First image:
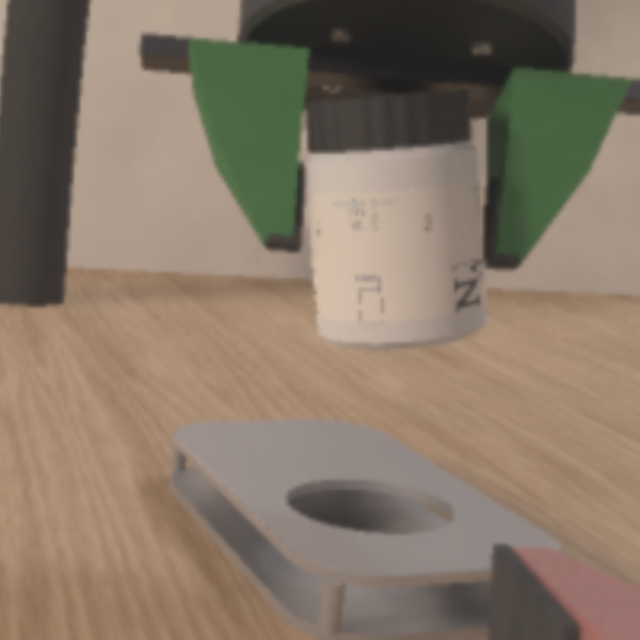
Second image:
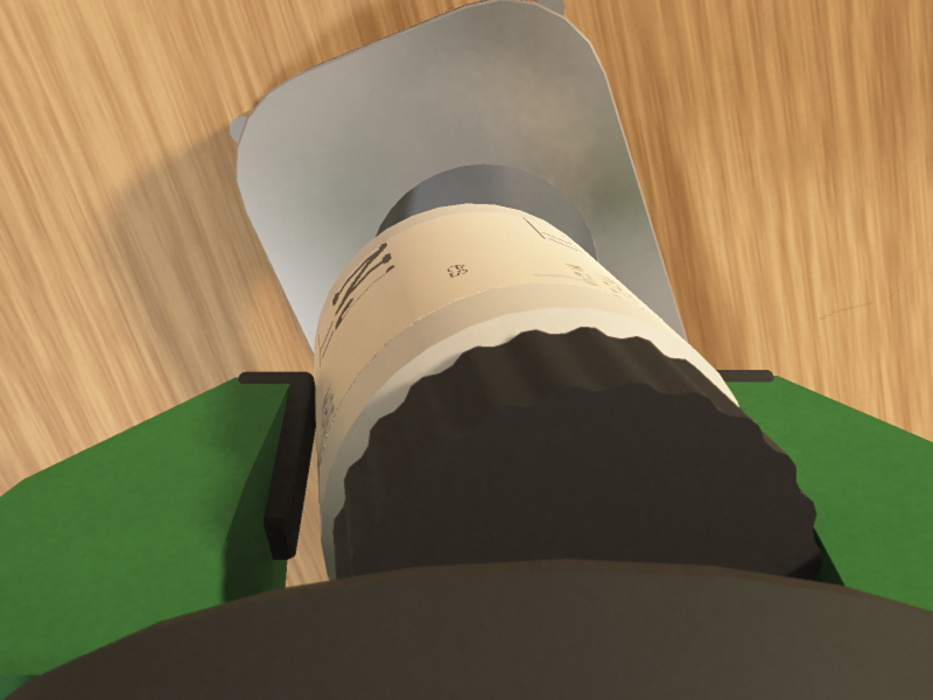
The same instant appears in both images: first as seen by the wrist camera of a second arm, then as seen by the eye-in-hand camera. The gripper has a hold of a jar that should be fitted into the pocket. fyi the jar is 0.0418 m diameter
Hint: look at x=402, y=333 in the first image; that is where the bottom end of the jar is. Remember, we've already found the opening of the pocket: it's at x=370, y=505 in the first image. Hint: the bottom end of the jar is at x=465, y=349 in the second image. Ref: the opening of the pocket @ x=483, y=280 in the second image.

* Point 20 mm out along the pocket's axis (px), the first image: x=377, y=429
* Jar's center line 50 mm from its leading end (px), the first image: x=388, y=130
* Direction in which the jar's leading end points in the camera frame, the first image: [0.08, 0.99, 0.15]
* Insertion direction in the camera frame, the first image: [-0.09, 0.99, 0.14]
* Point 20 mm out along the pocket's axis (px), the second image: x=485, y=316
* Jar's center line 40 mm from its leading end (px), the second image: x=534, y=495
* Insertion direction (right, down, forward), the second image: [0.00, -0.37, 0.93]
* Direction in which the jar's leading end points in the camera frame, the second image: [-0.17, -0.36, 0.92]
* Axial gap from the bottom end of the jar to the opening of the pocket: 4.6 cm
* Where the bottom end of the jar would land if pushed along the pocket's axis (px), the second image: x=465, y=257
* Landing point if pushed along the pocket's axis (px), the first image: x=385, y=511

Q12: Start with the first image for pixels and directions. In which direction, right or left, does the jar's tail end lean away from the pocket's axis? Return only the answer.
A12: Left

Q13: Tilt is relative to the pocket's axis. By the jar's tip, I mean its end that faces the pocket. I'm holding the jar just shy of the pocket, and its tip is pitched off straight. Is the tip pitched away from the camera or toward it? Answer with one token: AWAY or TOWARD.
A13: AWAY

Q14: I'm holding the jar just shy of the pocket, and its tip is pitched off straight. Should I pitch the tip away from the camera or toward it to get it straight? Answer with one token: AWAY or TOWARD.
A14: TOWARD

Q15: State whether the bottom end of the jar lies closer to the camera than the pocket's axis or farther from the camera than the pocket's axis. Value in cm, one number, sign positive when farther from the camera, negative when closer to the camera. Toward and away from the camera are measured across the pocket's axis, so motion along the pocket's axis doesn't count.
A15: -0.4

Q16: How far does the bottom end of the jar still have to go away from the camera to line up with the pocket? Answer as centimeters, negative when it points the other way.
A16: +0.4
